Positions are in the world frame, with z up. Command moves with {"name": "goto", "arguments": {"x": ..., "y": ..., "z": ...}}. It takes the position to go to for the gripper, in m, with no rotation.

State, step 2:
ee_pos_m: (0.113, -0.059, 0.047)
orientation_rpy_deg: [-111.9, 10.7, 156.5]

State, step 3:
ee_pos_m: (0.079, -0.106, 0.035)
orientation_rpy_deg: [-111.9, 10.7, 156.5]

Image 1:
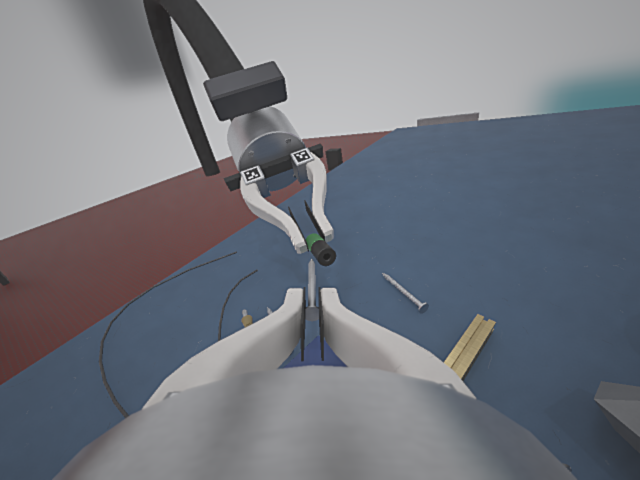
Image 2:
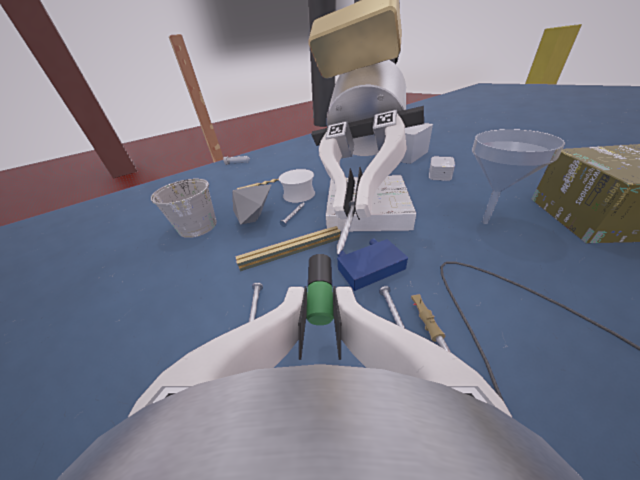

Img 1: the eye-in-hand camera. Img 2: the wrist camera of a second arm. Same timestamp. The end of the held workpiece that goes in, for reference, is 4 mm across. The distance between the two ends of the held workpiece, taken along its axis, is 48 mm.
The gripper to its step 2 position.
{"name": "goto", "arguments": {"x": 0.113, "y": -0.059, "z": 0.047}}
